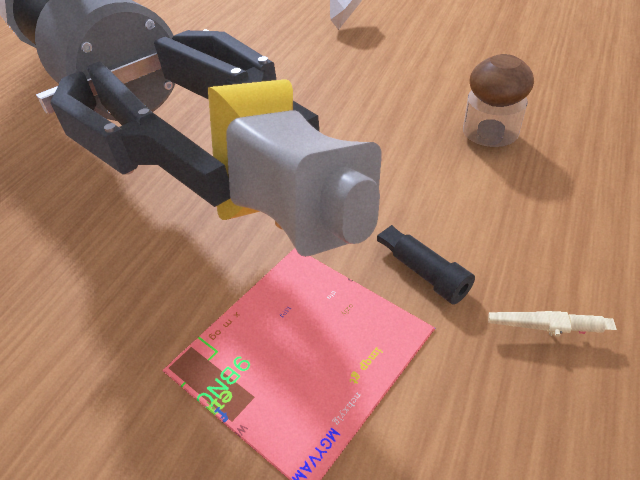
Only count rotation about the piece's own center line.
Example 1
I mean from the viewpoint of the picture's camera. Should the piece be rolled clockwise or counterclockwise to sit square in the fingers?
Counterclockwise

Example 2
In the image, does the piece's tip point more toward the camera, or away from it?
Toward
